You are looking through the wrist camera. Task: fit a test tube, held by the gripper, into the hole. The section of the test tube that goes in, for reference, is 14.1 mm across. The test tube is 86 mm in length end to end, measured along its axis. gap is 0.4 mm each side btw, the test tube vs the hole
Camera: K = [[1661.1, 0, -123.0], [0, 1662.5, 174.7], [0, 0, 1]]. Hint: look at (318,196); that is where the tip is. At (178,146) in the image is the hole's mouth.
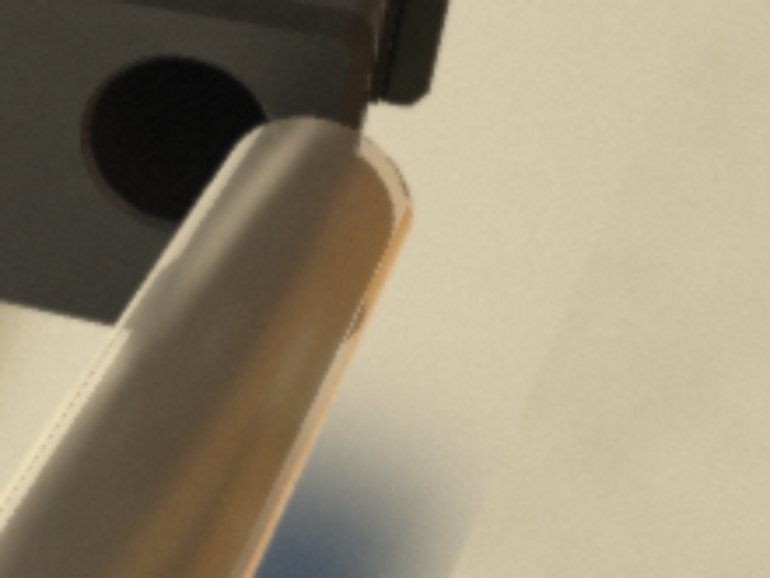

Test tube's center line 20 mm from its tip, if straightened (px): (281,343)
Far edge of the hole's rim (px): (155,221)
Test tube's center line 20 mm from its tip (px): (235,342)
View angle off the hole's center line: 29°
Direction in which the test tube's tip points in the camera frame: [0.47, -0.47, 0.75]
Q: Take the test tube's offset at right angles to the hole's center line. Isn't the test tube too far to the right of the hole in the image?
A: Yes
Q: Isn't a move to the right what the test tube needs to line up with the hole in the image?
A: No
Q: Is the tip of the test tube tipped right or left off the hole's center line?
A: Right
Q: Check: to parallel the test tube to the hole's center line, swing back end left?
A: No
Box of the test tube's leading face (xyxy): [235, 120, 405, 269]
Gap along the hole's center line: 6.8 mm
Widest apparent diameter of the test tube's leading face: 175 px
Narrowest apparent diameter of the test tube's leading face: 143 px
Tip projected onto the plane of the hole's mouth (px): (328,154)
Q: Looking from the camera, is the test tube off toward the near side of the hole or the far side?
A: Near side
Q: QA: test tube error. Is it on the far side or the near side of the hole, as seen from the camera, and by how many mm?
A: Near side, 3.4 mm
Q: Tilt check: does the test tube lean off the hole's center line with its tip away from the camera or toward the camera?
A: Toward
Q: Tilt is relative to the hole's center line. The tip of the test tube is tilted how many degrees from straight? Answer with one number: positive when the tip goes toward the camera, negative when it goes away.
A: +4°
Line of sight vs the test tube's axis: 33°
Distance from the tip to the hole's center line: 11.7 mm
